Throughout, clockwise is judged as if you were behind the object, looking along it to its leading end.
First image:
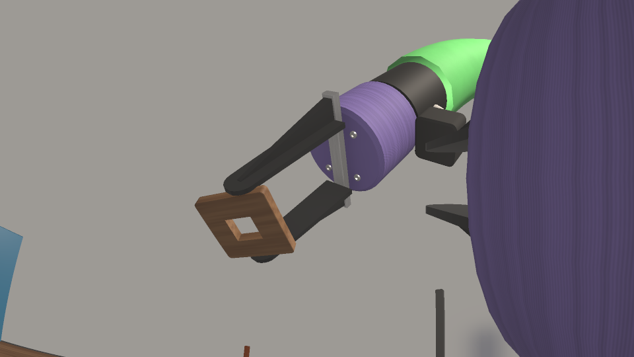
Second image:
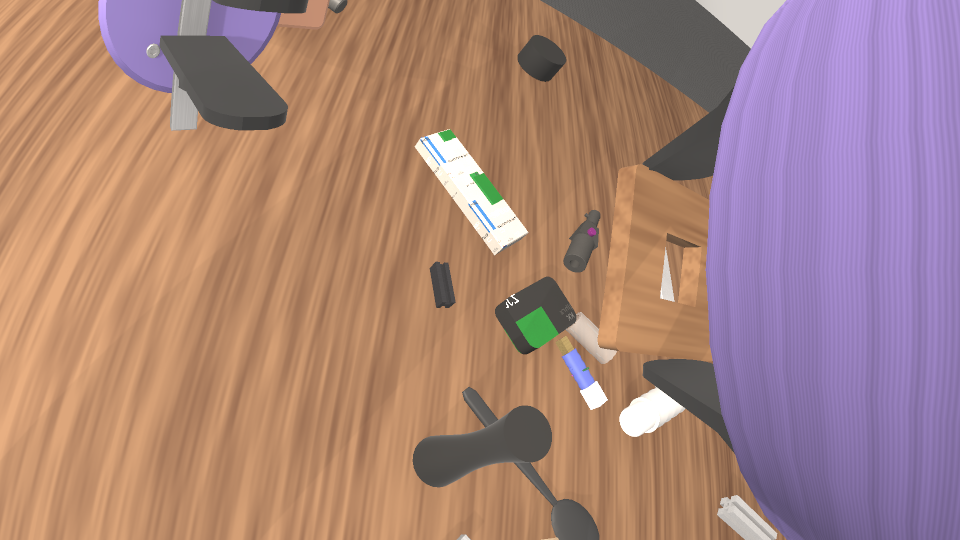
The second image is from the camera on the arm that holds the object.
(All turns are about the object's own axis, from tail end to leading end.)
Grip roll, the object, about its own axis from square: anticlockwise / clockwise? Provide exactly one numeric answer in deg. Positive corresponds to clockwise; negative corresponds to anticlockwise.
11
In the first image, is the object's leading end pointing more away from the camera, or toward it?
toward
